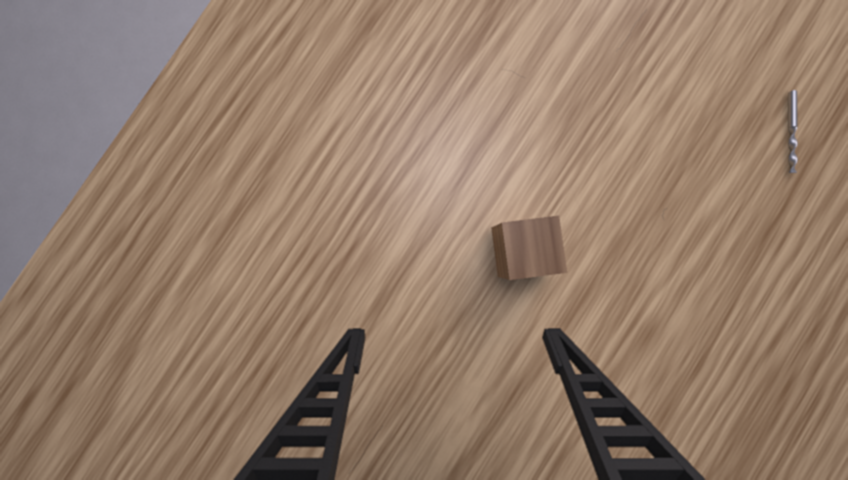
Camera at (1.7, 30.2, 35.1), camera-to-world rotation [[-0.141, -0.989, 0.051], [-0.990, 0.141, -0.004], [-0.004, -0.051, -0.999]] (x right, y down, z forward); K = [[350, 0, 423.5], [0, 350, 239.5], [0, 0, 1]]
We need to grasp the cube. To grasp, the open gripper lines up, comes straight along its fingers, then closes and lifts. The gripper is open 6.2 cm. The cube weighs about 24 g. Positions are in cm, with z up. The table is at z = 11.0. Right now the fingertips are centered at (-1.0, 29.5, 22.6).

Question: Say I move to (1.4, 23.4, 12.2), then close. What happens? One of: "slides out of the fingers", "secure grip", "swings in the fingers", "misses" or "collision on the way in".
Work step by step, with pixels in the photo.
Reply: Open fingertips: (480, 249) and (576, 248)
Their height above the table: 1.2 cm
Way in: clear.
The fingers overlap it by 2.9 cm from their tips.
Width at the pads: 3.5 cm
Once gripped, the pads press on it about 5° from head-on.
Weight: about 24 g
Center of mass: (526, 248)
The pads can hold that.
Answer: secure grip
